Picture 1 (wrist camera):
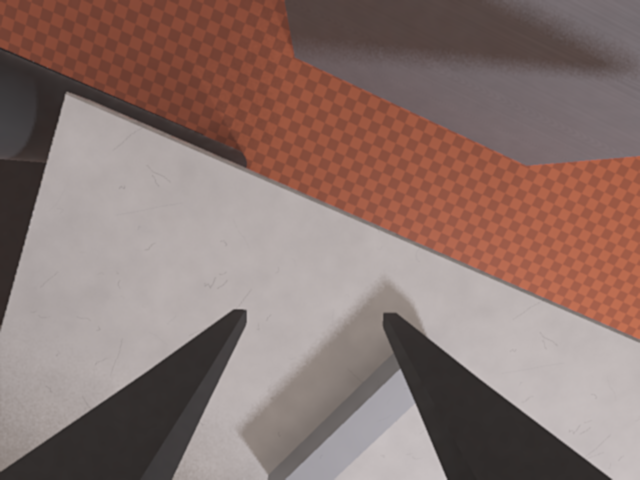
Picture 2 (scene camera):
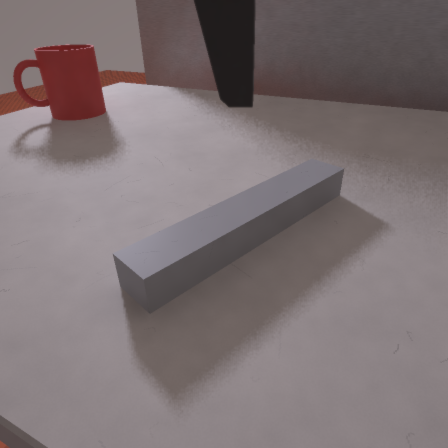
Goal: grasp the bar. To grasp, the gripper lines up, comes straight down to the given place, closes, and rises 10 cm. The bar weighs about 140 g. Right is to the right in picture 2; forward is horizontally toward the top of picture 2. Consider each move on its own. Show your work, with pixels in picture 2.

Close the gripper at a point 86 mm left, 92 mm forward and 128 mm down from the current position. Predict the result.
Open fingertips: [90, 292] and [192, 297]
Their height above the table: 3 mm
Way in: clear.
The fingers overlap it by 22 mm from their tips.
They meet a corner or a slope.
That's too steep for friction to hold.
Answer: It slips out as the fingers close.

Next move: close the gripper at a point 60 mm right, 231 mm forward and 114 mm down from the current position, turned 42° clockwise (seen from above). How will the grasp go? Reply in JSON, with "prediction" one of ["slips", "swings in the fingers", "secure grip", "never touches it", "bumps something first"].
Open fingertips: [307, 159] and [366, 179]
Their height above the table: 17 mm
Way in: clear.
Between the pads: nothing. They close 6 mm to the side of it.
Answer: {"prediction": "never touches it"}

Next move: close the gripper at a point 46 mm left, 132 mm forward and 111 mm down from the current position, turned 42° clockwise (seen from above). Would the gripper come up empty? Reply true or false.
Open fingertips: [182, 214] and [243, 251]
Their height above the table: 19 mm
Way in: clear.
The fingers overlap it by 6 mm from their tips.
Width at the pads: 31 mm
Once gripped, the pads press on it head-on.
Weight: about 140 g
Center of mass: [249, 218], 38 mm horizontally from the middle of where it's gripped
The pads can hold that.
Answer: false
